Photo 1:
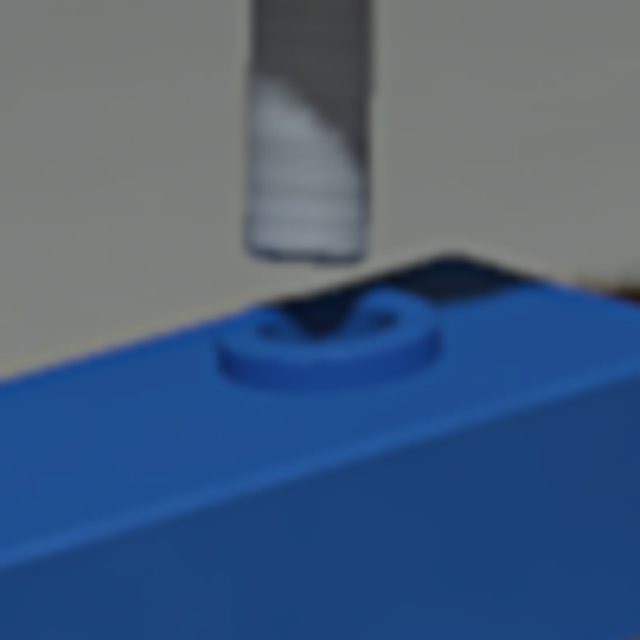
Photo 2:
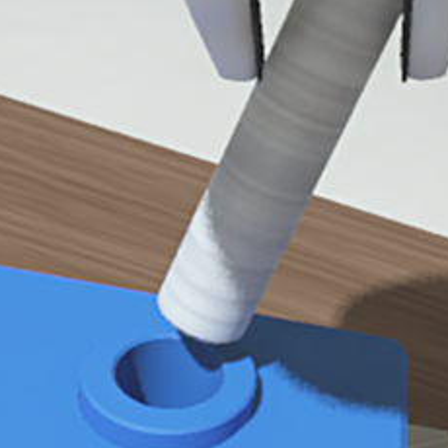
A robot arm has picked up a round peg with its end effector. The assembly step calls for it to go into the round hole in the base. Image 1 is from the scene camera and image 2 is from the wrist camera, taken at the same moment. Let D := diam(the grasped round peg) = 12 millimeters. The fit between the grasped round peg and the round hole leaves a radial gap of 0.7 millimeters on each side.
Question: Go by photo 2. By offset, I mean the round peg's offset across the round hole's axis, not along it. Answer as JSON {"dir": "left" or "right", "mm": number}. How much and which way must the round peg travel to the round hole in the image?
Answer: {"dir": "left", "mm": 2.8}

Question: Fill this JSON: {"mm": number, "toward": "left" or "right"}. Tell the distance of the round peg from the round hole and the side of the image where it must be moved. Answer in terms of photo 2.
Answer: {"mm": 2.8, "toward": "left"}

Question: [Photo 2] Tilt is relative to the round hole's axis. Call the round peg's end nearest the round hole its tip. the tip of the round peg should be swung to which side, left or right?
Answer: right

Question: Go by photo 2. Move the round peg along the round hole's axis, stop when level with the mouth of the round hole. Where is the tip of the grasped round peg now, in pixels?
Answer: [195, 346]

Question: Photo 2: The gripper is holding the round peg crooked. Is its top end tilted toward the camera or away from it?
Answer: away

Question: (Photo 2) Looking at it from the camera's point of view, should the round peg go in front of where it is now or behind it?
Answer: front

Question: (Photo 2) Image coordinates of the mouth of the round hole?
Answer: [170, 369]

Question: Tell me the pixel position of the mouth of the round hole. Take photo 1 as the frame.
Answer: [326, 321]

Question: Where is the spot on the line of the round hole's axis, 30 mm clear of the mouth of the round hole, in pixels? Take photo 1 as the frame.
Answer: [288, 14]

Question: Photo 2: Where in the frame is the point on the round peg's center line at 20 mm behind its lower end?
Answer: [262, 186]

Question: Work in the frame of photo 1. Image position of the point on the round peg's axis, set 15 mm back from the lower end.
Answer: [309, 104]

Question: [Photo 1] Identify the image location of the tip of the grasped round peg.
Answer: [306, 262]

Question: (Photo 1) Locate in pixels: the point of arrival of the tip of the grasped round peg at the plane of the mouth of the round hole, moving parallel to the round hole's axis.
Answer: [311, 306]

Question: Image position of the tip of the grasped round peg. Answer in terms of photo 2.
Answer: [199, 318]

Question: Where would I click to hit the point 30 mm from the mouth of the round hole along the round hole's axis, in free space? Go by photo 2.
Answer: [195, 154]

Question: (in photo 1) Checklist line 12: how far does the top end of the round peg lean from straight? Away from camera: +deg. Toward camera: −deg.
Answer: 15°

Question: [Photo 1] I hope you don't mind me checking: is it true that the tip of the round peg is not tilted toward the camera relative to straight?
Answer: No
